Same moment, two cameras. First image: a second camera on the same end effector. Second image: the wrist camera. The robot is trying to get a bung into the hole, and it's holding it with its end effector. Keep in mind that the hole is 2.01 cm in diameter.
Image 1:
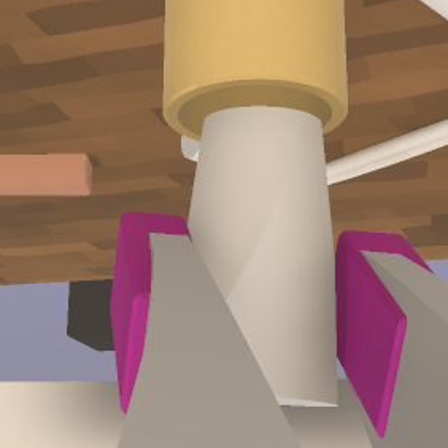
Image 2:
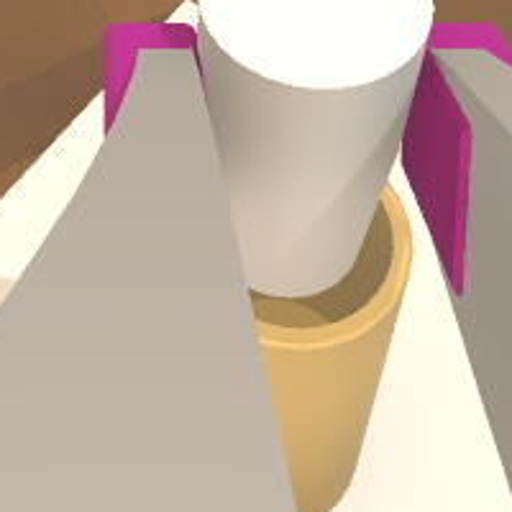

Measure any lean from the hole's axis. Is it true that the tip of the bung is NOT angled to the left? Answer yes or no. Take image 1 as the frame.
yes

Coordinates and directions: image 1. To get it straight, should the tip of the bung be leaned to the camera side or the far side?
Lean it 6° to the far side.

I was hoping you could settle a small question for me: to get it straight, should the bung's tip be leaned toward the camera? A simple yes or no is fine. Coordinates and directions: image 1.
No

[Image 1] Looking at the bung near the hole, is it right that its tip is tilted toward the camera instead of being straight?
Yes

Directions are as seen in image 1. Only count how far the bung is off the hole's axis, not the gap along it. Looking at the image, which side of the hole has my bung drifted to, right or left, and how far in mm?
Right, 1.1 mm

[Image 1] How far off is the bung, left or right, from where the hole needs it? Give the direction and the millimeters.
1.1 mm right
